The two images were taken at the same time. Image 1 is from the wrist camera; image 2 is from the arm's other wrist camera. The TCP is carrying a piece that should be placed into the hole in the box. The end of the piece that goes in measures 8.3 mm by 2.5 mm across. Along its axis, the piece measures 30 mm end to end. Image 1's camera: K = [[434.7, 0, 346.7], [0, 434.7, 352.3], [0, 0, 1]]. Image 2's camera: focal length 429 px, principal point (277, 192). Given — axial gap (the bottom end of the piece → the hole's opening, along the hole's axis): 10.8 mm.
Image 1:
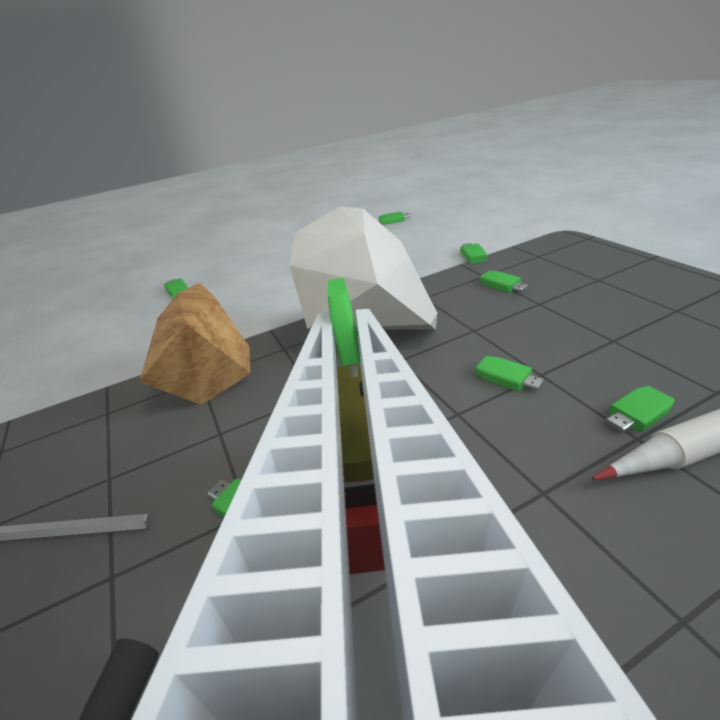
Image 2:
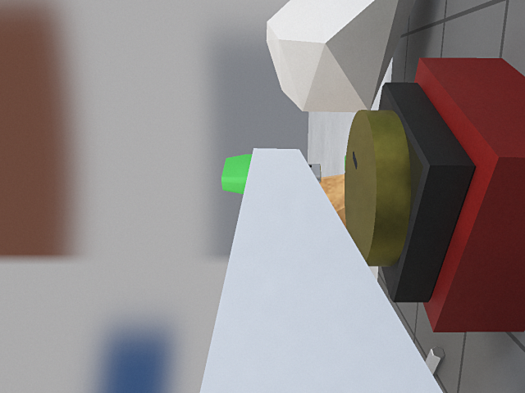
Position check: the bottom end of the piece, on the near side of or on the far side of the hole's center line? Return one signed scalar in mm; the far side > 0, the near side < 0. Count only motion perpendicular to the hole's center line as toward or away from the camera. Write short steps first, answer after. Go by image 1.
Image 1: leading end at (353, 370), hole at (363, 388)
Image 2: leading end at (320, 172), hole at (354, 160)
Let g be the gap along the axis, d the offset away from image 1's camera, and s the offset to the right in image 1
s ≈ -2.5 mm
In image 1 it looks 6.1 mm out along the axis: 0.77 g + 0.64 d + 0.01 s = 6.1
In image 2 it looks 10.3 mm out along the axis: 0.98 g + 0.16 d - 0.1 s = 10.3
Solving: g = 10.8 mm, d = -3.4 mm
So: -3.4
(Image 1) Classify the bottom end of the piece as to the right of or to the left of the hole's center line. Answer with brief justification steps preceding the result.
Leading end at (353, 370), hole at (363, 388)
Gap along the axis ≈ 10.8 mm
Pushed straight in, it lands at (357, 395)
Its miss has a component of 7.4 px left
Scale that way ≈ 2.92 px/mm
Offset = 7.4 / 2.92 = 2.5 mm
So: left
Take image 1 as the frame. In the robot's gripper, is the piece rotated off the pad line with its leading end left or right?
right
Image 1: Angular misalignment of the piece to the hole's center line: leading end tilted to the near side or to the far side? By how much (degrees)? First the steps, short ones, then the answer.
Leading end at (353, 370)
20 mm back along its center line: (342, 317)
If it were straight, that would be at (345, 318)
The difference has a component of 1.7 px to the far side
At about 1.69 px/mm, that's 1.7 / 1.69 = 1.0 mm
Its rear end leans asin(1.0 / 20) = 3° that way, so its leading end points to the near side
So: 3° to the near side
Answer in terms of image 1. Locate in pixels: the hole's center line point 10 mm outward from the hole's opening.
(360, 365)
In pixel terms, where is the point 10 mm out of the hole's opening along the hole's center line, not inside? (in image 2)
(322, 159)
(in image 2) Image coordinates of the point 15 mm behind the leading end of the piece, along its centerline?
(272, 173)
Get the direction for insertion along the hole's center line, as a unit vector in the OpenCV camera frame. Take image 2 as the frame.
[1.00, 0.00, 0.01]
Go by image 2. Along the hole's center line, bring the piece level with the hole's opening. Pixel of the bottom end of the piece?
(355, 172)
